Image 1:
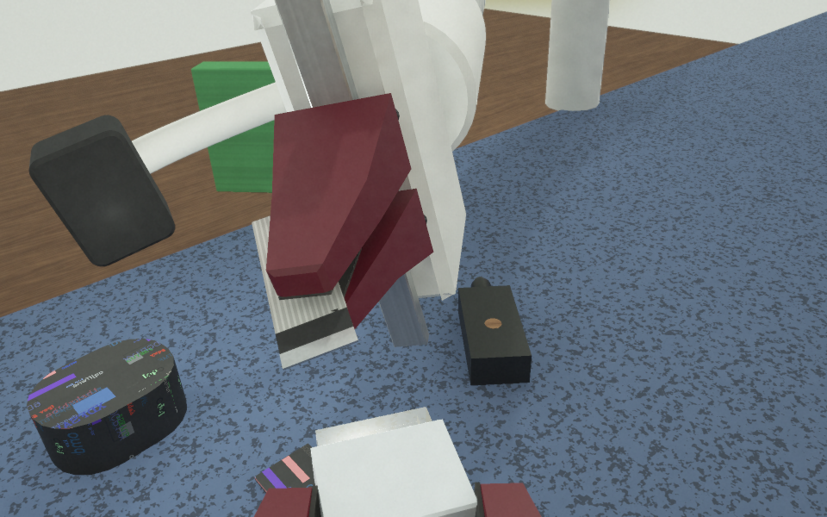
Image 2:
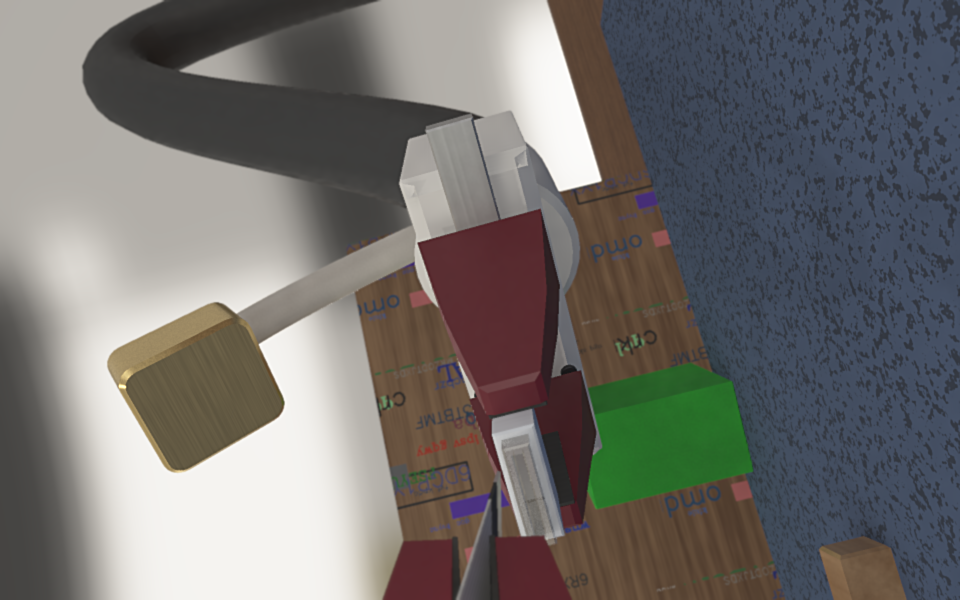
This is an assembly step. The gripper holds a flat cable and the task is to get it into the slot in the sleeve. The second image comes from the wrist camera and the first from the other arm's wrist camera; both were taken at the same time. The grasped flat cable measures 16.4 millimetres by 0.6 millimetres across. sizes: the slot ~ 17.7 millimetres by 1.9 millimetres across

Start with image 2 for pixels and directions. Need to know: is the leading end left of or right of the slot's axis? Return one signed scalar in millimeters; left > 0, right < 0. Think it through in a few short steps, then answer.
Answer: Leading end at (499, 518), slot at (529, 498)
Gap along the axis ≈ 17.8 mm
Pushed straight in, it lands at (499, 472)
Its miss has a component of 29.0 px left
Scale that way ≈ 5.32 px/mm
Offset = 29.0 / 5.32 = 5.5 mm
Answer: 5.5

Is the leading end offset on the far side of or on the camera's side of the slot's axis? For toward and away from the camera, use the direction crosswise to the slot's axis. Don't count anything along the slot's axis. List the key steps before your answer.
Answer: Image 2: leading end at (499, 518), slot at (529, 498)
Image 1: leading end at (320, 355), slot at (371, 426)
Let g be the gap along the axis, d the offset away from image 2's camera, and s the offset to the right in image 2
s ≈ -5.5 mm
In image 2 it looks 2.8 mm out along the axis: 0.44 g + 0.9 d + 0.04 s = 2.8
In image 1 it looks 16.9 mm out along the axis: 0.76 g + 0.03 d - 0.65 s = 16.9
Solving: g = 17.7 mm, d = -5.3 mm
Answer: Camera's side

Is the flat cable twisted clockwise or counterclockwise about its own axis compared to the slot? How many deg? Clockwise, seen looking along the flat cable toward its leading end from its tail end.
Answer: Clockwise, 14°

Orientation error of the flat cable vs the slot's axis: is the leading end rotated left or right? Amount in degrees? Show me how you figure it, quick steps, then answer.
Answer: Leading end at (499, 518)
20 mm back along its center line: (480, 587)
If it were straight, that would be at (499, 588)
The difference has a component of 19.3 px left
At about 7.3 px/mm, that's 19.3 / 7.3 = 2.6 mm
Its tail end leans asin(2.6 / 20) = 7° that way, so its leading end points right
Answer: Right, 7°
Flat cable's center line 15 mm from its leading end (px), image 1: (307, 305)
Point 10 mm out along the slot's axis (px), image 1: (360, 390)
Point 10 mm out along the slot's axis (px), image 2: (532, 524)
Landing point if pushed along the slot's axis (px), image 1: (336, 418)
